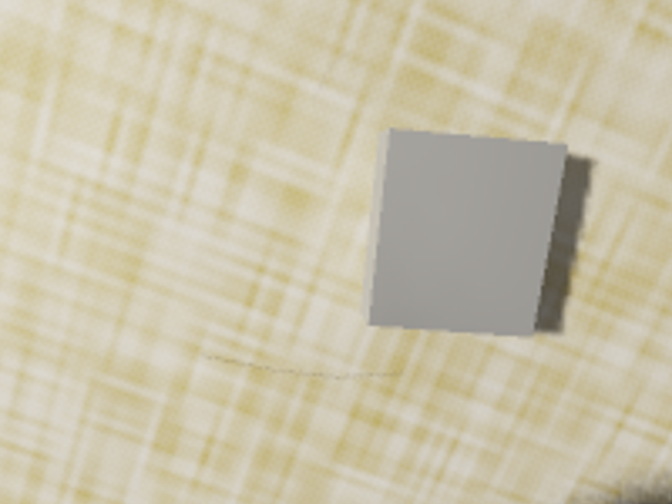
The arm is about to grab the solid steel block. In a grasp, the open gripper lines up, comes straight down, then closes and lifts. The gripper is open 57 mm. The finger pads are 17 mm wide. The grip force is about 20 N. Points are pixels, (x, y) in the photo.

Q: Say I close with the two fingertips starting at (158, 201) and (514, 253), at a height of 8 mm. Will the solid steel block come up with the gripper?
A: No.
